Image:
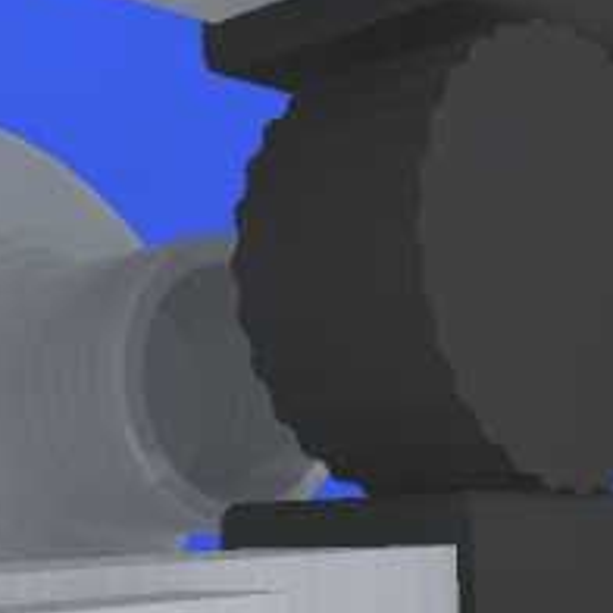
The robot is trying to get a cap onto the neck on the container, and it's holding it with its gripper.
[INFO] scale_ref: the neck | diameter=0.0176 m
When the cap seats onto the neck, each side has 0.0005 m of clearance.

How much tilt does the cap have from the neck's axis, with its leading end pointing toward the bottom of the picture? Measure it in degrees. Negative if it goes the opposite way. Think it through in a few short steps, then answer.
Leading end at (396, 289)
10 mm back along its center line: (549, 263)
If it were straight, that would be at (549, 263)
The difference has a component of 0.0 px toward the bottom of the picture
At about 21.11 px/mm, that's 0.0 / 21.11 = 0.0 mm
Its tail end leans asin(0.0 / 10) = 0° that way
So: 0
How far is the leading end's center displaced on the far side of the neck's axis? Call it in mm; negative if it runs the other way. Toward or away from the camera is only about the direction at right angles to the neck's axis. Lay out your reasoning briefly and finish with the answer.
Leading end at (396, 289), neck at (243, 382)
Gap along the axis ≈ 13.7 mm
Pushed straight on, it lands at (223, 318)
Its miss has a component of 8.4 px nearer to the camera
Scale that way ≈ 13.09 px/mm
Offset = 8.4 / 13.09 = 0.6 mm
So: -0.6
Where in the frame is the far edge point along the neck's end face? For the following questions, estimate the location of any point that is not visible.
(347, 365)
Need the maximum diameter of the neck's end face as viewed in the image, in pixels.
301 px
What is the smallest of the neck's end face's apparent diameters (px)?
228 px
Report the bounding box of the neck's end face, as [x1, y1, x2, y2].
[118, 233, 349, 532]
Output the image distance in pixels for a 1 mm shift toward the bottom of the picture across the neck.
17.2
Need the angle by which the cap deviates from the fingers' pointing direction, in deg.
90°
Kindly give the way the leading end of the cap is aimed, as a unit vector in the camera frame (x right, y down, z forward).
[-0.79, 0.03, 0.62]
